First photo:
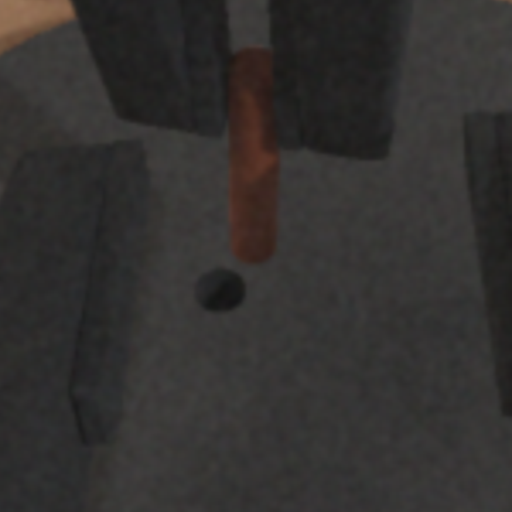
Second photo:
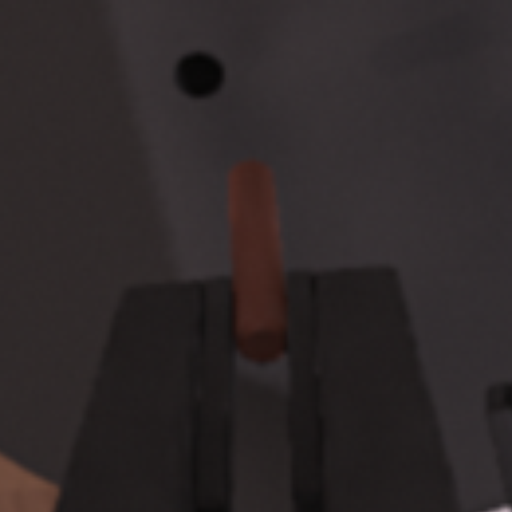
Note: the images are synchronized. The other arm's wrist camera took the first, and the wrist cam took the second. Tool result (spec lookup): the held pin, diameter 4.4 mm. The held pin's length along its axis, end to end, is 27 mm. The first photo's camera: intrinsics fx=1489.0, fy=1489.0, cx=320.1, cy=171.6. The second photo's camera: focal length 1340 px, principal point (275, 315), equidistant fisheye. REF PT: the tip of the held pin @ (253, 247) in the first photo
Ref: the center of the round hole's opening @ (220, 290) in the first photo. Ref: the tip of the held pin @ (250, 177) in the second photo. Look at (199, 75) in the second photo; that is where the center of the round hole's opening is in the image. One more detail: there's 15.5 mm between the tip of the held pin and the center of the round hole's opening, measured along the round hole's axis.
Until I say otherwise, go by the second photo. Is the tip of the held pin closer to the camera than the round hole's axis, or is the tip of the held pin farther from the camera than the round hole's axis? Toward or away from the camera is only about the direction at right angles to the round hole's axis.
farther

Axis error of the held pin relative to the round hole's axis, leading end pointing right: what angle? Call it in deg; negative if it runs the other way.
-2

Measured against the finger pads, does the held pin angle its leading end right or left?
left

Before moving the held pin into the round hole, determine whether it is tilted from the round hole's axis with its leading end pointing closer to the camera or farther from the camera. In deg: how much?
farther, 1°

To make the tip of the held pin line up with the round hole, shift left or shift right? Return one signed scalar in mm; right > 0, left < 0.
-5.5

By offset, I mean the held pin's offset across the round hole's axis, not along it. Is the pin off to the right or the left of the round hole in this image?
The right
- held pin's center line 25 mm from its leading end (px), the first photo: (255, 77)
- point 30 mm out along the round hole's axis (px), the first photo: (200, 113)
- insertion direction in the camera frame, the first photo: [0.00, 0.58, 0.82]
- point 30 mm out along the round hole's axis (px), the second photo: (186, 231)
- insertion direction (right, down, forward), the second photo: [-0.01, -0.59, 0.81]
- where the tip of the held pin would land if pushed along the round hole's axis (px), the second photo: (250, 103)
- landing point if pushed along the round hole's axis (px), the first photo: (259, 329)
